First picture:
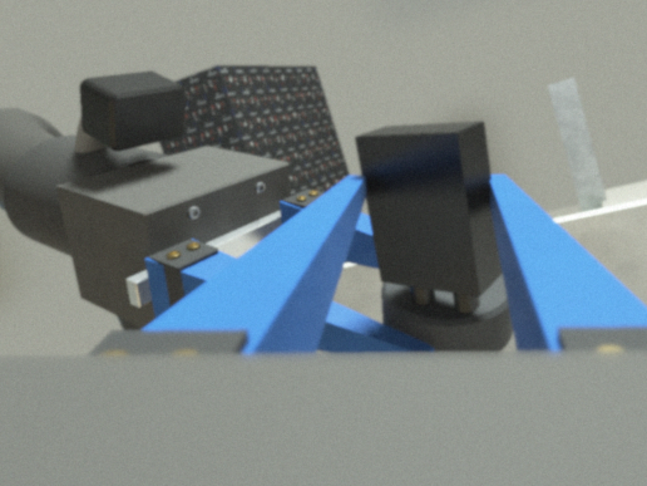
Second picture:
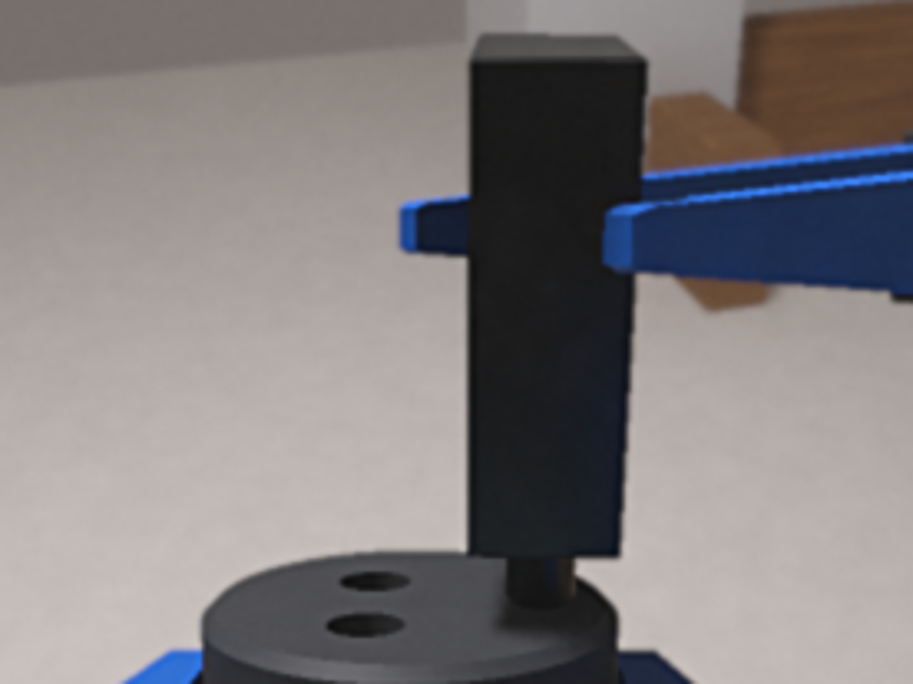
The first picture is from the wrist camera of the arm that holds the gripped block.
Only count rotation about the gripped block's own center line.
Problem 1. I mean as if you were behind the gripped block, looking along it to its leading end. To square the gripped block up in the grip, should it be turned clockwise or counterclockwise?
Counterclockwise
